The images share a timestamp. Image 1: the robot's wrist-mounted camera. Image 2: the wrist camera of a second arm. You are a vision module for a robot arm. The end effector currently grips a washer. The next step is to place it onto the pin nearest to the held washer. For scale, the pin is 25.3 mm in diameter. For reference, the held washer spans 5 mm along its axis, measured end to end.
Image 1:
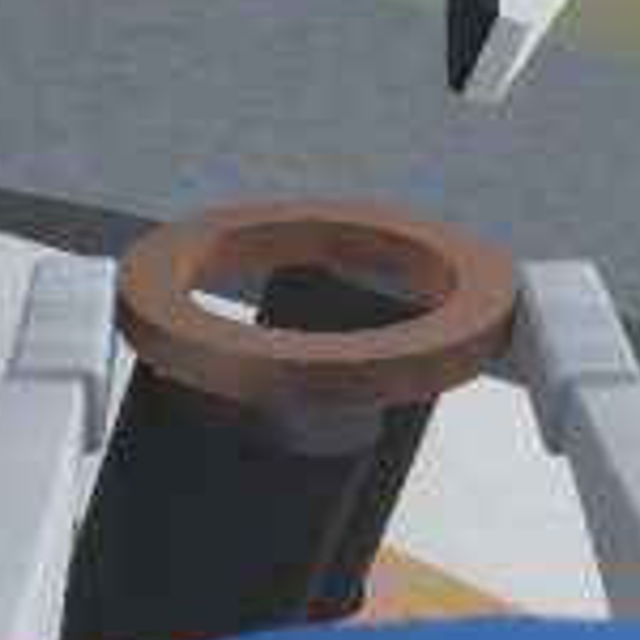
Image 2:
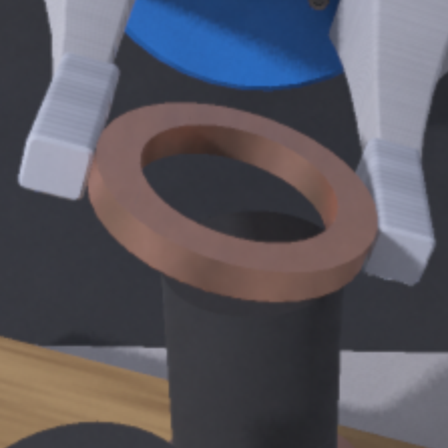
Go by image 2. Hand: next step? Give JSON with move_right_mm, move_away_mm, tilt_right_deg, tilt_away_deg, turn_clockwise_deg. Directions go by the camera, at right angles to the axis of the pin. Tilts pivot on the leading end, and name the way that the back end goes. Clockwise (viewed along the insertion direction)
{"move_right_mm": 2.9, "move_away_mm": -0.2, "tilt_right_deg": -17, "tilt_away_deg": 1, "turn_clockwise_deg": 0}

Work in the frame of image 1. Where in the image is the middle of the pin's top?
[261, 384]

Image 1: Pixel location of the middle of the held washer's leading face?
[316, 319]

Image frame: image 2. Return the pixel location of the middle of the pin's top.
[253, 260]

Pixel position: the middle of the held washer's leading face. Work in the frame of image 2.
[231, 210]

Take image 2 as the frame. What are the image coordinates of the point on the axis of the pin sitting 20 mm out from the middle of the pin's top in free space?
[251, 135]

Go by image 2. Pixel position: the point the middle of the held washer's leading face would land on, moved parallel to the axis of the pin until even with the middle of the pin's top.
[232, 260]

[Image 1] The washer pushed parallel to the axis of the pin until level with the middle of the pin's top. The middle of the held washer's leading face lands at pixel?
[289, 392]

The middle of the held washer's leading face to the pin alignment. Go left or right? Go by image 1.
left

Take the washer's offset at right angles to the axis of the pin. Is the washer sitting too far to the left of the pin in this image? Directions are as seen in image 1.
No
